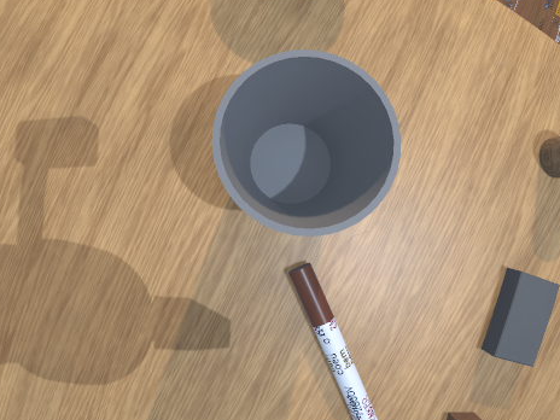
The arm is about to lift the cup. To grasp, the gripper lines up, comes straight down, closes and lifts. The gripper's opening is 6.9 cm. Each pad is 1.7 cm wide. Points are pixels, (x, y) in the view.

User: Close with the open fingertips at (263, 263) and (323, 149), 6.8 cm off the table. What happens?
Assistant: It's held firmly, and lifts cleanly.
